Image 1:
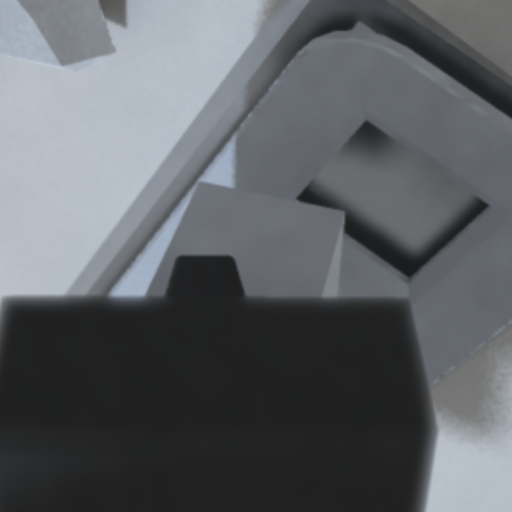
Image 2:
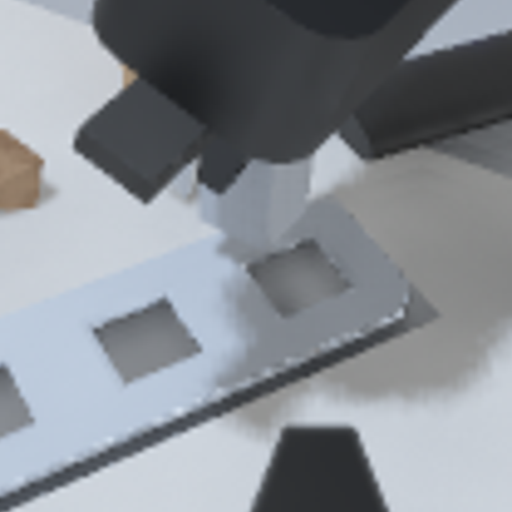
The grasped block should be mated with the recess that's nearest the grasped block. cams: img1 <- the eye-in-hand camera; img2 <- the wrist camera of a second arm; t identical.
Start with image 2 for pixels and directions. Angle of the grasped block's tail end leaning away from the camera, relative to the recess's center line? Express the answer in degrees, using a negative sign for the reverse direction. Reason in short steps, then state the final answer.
Tip at (253, 216)
10 mm back along its center line: (256, 181)
If it were straight, that would be at (252, 181)
The difference has a component of 0.0 px further from the camera
At about 3.17 px/mm, that's 0.0 / 3.17 = 0.0 mm
Its tail end leans asin(0.0 / 10) = 0° that way
Final answer: 0

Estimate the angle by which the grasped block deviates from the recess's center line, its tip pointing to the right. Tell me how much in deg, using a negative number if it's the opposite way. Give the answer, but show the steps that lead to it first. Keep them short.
Tip at (253, 216)
10 mm back along its center line: (256, 181)
If it were straight, that would be at (252, 181)
The difference has a component of 3.6 px to the right
At about 4.74 px/mm, that's 3.6 / 4.74 = 0.8 mm
Its tail end leans asin(0.8 / 10) = 5° that way, so its tip points to the left
Final answer: -5

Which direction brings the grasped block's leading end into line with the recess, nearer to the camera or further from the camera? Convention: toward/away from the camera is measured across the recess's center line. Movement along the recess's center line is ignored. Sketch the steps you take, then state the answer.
Image 2: tip at (253, 216), recess at (298, 273)
Image 1: tip at (268, 250), recess at (386, 210)
Let g be the gap along the axis, d the offset away from image 2's camera, and s the offset to the right in image 2
s ≈ -9.8 mm
In image 2 it looks 12.0 mm out along the axis: 0.7 g + 0.71 d + 0.02 s = 12.0
In image 1 it looks 9.0 mm out along the axis: 0.68 g - 0.56 d - 0.48 s = 9.0
Solving: g = 11.3 mm, d = 6.0 mm
Final answer: nearer

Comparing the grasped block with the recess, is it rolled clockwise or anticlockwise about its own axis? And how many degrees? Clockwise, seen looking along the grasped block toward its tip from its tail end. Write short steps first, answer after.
Across its tip, its midline runs from (222, 201) to (284, 231)
Matched to the recess, that would run from (235, 193) to (271, 239)
So it's rolled about 28° anticlockwise
Final answer: anticlockwise, 28 degrees

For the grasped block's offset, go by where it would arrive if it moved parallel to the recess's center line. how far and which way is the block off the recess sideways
9.8 mm left

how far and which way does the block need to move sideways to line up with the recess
9.8 mm right

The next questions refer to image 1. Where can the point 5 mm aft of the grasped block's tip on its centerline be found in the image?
(258, 280)

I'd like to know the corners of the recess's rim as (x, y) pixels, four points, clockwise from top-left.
(364, 125), (491, 213), (406, 290), (289, 208)

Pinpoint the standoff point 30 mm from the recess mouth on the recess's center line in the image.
(323, 409)

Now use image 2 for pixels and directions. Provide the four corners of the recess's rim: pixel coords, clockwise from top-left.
(242, 261), (312, 233), (354, 284), (282, 314)

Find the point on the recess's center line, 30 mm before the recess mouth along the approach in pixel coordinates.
(300, 168)

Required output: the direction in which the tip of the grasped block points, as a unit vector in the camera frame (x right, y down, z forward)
[-0.09, 0.72, 0.69]

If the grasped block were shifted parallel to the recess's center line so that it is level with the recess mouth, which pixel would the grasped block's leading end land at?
(253, 253)

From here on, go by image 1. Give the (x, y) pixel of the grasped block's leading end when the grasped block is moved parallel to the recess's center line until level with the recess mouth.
(295, 189)

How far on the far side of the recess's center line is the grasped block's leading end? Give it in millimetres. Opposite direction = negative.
2.5

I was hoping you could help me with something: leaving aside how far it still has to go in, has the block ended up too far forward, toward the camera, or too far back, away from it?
back
